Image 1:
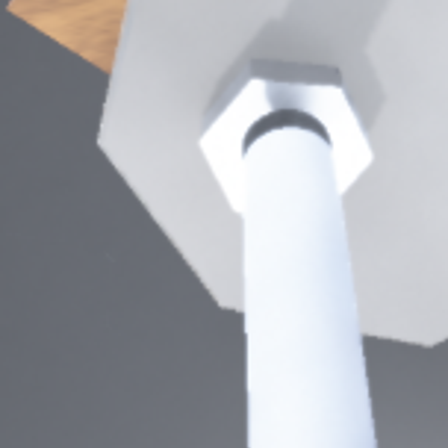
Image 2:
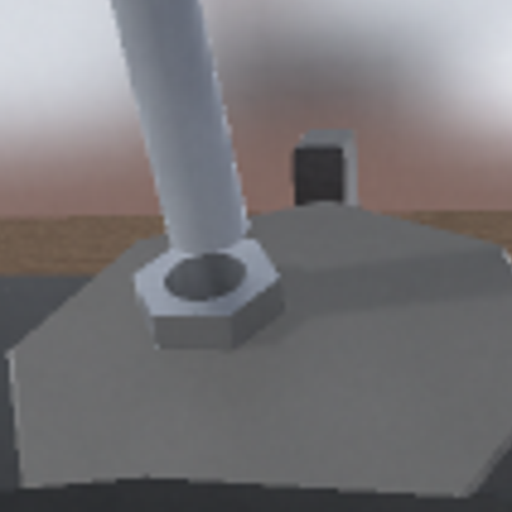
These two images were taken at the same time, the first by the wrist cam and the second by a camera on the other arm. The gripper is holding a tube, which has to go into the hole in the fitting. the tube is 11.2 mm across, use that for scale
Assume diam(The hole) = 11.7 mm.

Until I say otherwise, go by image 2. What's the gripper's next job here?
Shift the tube 1.6 mm left. Then push it straight in.
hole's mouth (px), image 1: (286, 150)
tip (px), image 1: (289, 168)
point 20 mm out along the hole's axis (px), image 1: (291, 240)
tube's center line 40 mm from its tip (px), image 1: (309, 406)
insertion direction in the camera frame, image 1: [-0.07, -0.40, 0.91]
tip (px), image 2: (208, 230)
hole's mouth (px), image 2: (205, 276)
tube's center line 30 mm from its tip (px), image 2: (165, 44)
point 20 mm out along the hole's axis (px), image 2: (182, 156)
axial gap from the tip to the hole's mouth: 7.2 mm
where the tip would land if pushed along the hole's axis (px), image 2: (216, 272)
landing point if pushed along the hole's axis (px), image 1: (287, 138)
